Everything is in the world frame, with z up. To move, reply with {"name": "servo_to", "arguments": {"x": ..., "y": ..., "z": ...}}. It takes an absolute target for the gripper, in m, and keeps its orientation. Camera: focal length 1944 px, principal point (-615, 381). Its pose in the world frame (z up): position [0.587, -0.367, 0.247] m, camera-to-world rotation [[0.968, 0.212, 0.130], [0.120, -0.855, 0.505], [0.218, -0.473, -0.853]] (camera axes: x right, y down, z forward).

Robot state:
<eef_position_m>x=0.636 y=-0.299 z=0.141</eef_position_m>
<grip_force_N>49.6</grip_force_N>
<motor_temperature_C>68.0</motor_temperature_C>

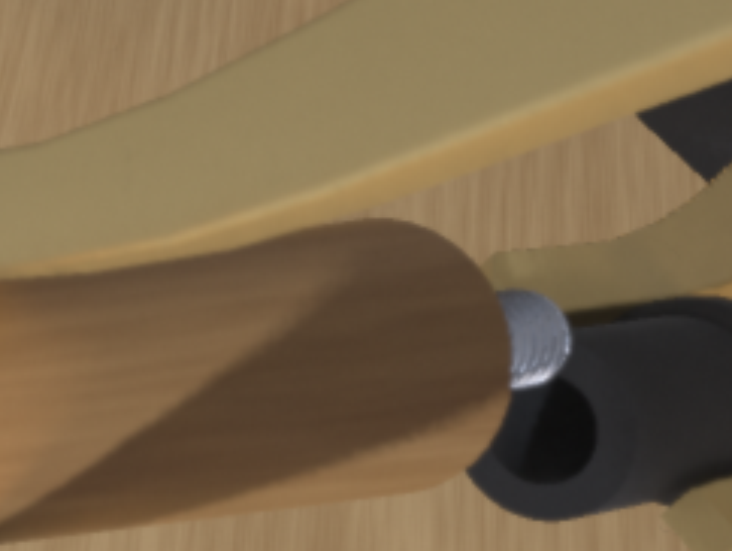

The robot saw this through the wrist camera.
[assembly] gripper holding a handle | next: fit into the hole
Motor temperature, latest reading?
68.0 C

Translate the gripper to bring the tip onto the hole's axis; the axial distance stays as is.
{"name": "servo_to", "arguments": {"x": 0.638, "y": -0.305, "z": 0.137}}
